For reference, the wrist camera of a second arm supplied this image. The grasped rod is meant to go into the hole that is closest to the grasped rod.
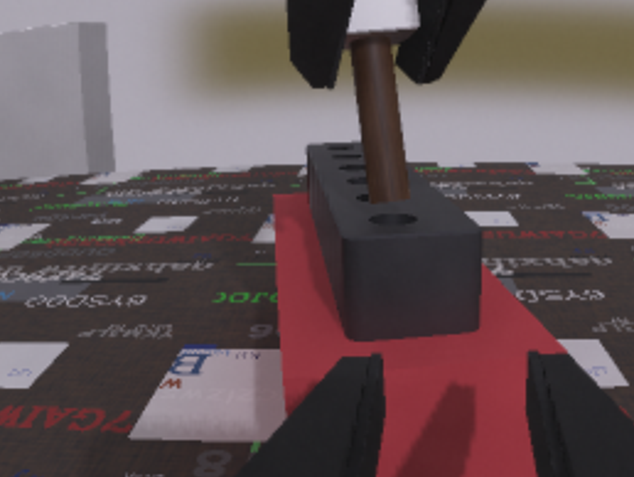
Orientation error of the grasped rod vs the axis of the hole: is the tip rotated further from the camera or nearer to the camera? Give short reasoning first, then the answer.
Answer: If it were straight, the grasped rod would be seen about 77° from end-on
It's seen about 87° from end-on
Its back end leans 87 - 77 = 10° further from the camera, so its tip points nearer to the camera
Final answer: Nearer

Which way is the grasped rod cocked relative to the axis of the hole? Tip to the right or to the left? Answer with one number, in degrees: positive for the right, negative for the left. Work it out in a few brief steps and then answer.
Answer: Tip at (390, 201)
30 mm back along its center line: (374, 76)
If it were straight, that would be at (389, 74)
The difference has a component of 15.2 px to the left
At about 4.28 px/mm, that's 15.2 / 4.28 = 3.6 mm
Its back end leans asin(3.6 / 30) = 7° that way, so its tip points to the right
Final answer: +7
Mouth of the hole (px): (393, 219)
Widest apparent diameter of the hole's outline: 49 px
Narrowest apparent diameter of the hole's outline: 12 px
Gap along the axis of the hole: 3.8 mm
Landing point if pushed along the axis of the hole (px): (390, 216)
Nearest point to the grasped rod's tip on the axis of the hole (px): (392, 203)
